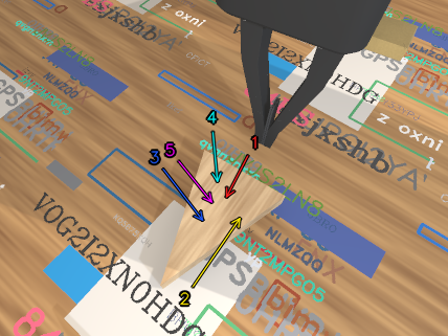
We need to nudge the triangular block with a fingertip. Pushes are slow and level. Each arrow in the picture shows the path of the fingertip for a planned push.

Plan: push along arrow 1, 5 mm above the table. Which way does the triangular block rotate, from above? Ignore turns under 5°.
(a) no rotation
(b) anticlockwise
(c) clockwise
a
